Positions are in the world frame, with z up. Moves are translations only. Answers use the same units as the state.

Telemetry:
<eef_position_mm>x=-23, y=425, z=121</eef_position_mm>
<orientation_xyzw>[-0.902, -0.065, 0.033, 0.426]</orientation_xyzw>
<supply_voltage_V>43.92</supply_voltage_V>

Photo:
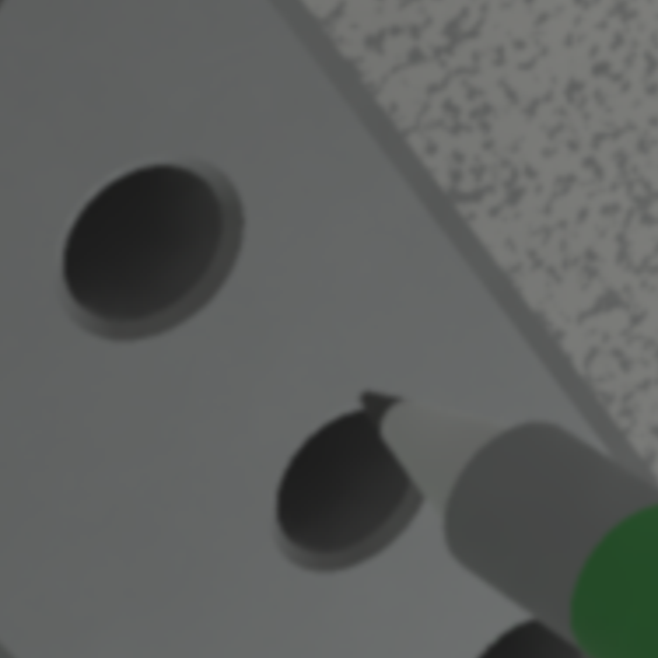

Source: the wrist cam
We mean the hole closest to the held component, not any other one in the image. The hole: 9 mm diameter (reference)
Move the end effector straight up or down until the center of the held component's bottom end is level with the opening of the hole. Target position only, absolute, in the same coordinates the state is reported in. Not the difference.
x=-23, y=425, z=99
